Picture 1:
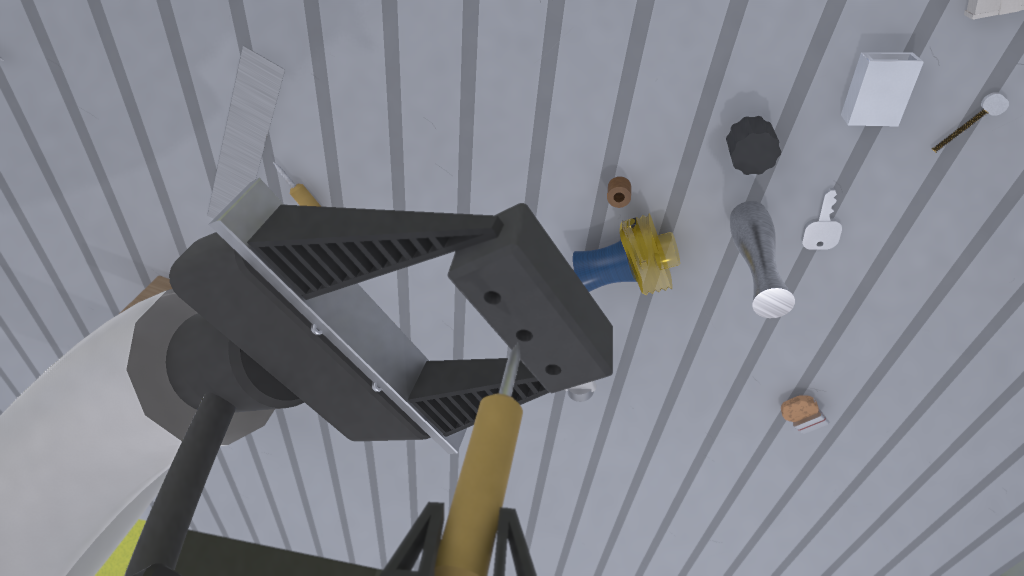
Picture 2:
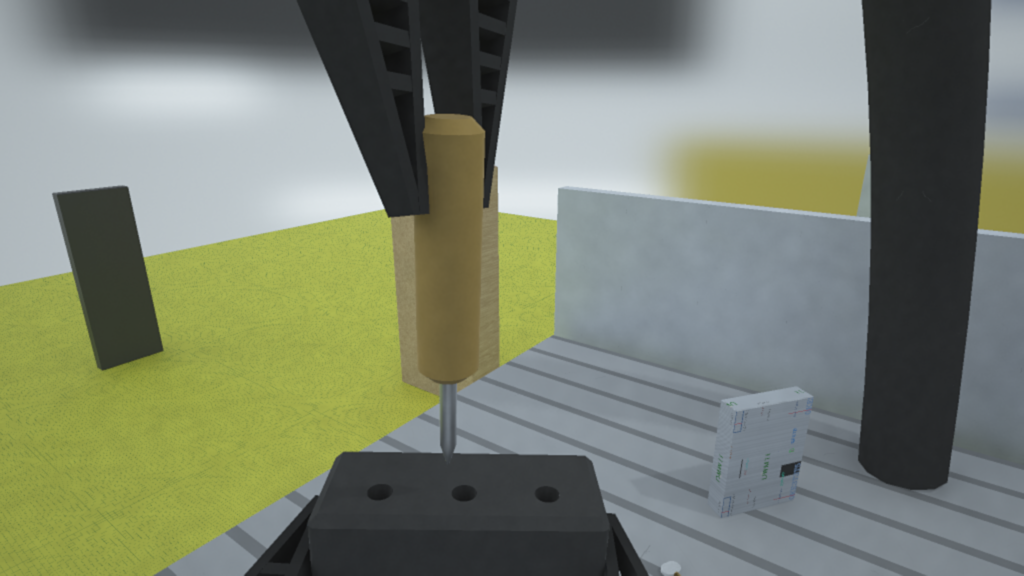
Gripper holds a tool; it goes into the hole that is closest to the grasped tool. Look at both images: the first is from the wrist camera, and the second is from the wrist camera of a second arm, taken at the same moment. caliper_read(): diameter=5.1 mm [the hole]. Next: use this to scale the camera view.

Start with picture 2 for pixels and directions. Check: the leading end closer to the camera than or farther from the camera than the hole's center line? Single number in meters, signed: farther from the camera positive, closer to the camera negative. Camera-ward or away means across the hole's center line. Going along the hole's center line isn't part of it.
0.001
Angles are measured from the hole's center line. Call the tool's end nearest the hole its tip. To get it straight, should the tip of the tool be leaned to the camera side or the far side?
Lean it 4° to the camera side.
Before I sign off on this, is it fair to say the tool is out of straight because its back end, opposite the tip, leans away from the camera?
No
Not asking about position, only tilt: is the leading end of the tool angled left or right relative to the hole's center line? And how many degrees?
0°
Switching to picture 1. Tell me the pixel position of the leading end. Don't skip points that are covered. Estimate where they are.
(518, 342)
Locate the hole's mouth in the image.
(524, 335)
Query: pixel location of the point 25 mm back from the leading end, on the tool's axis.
(499, 417)
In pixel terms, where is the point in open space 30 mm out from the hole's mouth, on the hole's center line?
(510, 420)
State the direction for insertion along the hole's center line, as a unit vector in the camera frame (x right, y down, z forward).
[0.13, -0.66, 0.74]
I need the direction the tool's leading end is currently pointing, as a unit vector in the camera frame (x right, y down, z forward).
[0.19, -0.68, 0.71]
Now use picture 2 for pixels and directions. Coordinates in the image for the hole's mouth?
(464, 493)
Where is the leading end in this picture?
(448, 463)
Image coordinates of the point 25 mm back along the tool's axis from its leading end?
(448, 352)
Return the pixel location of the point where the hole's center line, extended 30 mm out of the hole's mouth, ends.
(467, 355)
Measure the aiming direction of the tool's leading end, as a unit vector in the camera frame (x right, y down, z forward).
[-0.05, 0.92, 0.39]
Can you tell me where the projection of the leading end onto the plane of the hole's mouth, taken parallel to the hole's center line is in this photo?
(447, 490)
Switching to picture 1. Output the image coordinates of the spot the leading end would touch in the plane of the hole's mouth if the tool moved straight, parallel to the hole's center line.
(520, 327)
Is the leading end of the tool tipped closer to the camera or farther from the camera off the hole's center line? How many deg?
3° closer
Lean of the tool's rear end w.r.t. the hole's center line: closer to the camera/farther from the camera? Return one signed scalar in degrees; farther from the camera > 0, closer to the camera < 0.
3
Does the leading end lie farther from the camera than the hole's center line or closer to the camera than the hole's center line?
Closer
